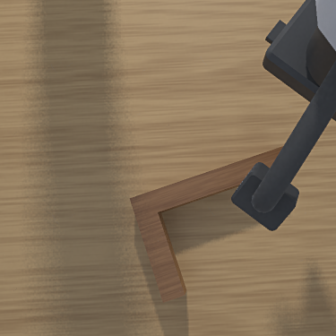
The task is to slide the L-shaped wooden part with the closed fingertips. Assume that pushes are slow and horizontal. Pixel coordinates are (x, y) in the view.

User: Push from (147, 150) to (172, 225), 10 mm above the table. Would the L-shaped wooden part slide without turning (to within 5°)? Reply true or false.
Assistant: false
